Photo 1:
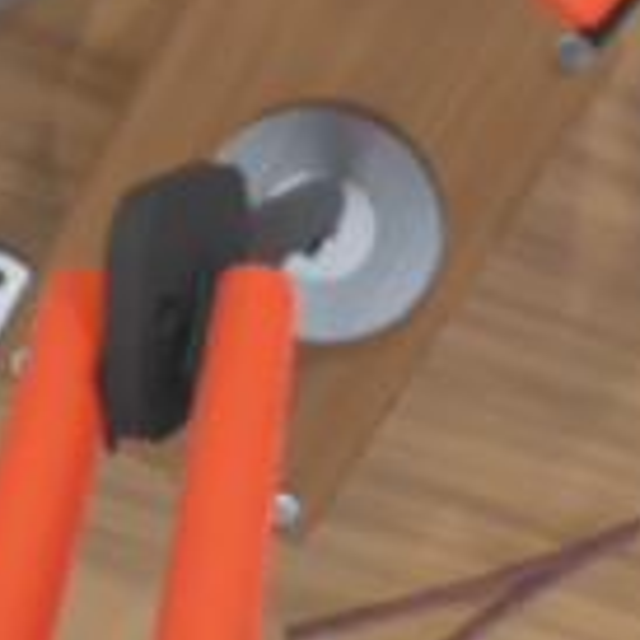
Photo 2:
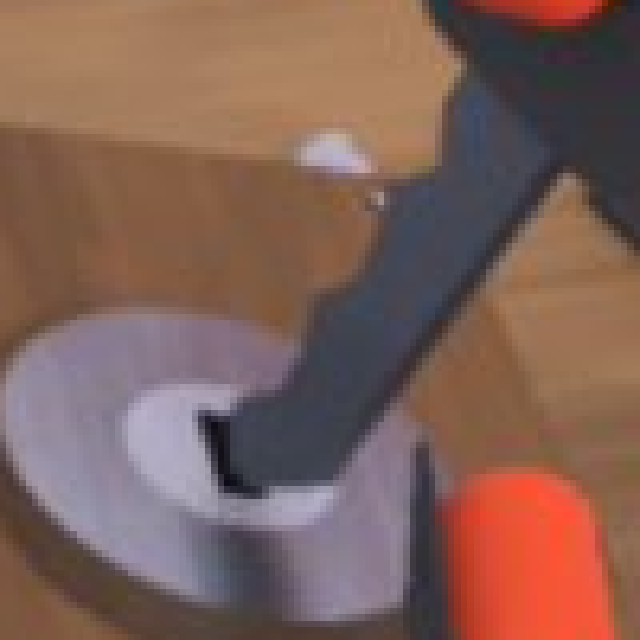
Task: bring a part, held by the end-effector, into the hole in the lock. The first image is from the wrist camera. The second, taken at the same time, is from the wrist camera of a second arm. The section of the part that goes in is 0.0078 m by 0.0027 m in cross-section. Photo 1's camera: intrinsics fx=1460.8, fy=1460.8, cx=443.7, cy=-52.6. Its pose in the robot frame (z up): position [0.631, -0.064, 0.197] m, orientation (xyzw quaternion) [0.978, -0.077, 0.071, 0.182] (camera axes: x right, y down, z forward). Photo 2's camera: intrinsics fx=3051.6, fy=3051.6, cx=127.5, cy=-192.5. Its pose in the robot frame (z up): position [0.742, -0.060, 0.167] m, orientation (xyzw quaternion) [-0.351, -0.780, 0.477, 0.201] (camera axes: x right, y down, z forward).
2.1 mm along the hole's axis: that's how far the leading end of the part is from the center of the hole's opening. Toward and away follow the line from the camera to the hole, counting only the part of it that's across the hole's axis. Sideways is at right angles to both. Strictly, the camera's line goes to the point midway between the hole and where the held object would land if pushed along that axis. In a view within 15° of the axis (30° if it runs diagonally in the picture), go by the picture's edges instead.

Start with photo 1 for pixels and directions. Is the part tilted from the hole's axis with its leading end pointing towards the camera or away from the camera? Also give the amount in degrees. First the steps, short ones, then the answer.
Leading end at (334, 203)
50 mm back along its center line: (131, 323)
If it were straight, that would be at (241, 428)
The difference has a component of 43.9 px towards the camera
At about 10.64 px/mm, that's 43.9 / 10.64 = 4.1 mm
Its back end leans asin(4.1 / 50) = 5° that way, so its leading end points away from the camera
Answer: 5° away
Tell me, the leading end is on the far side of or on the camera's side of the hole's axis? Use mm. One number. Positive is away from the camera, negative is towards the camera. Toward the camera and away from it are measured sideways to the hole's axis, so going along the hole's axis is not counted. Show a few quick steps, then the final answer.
Photo 1: leading end at (334, 203), hole at (318, 226)
Photo 2: leading end at (254, 474), hole at (230, 454)
Let g be the gap along the axis, d the offset away from photo 1's camera, and s the offset to the right in photo 1
s ≈ 0.7 mm
In photo 1 it looks -3.1 mm out along the axis: 0.42 g + 0.91 d = -3.1
In photo 2 it looks -0.6 mm out along the axis: 0.82 g + 0.48 d - 0.3 s = -0.6
Solving: g = 2.1 mm, d = -4.4 mm
Answer: -4.4
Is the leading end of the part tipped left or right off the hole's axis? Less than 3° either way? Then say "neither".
Right
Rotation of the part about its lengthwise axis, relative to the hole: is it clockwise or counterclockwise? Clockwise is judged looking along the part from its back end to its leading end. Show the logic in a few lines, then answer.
Across its leading end, its midline runs from (333, 213) to (334, 193)
Matched to the hole, that would run from (329, 211) to (339, 195)
So it's rolled about 30° counterclockwise
Answer: Counterclockwise
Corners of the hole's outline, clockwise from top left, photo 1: (323, 191), (346, 205), (312, 260), (289, 247)
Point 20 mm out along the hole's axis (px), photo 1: (286, 300)
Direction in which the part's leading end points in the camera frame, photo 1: [0.27, -0.03, 0.96]
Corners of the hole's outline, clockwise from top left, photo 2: (193, 409), (241, 415), (269, 501), (219, 496)
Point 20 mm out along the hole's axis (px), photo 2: (324, 186)
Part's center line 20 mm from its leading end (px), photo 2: (432, 229)
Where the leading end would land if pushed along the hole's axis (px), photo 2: (244, 502)
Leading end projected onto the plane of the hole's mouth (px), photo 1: (336, 196)
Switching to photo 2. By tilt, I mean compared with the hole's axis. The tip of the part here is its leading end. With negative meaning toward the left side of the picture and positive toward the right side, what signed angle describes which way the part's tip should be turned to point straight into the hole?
+14°
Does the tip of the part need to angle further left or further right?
Further right
